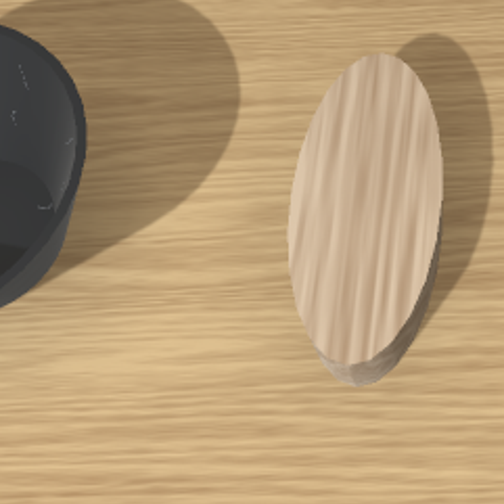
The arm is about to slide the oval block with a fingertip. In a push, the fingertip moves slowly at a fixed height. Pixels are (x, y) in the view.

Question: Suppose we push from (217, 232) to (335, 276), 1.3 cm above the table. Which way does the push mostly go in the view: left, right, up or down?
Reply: right

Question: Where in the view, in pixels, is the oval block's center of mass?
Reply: (369, 212)

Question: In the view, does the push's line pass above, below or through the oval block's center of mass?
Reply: Below it

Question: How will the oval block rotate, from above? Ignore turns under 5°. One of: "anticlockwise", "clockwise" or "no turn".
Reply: anticlockwise
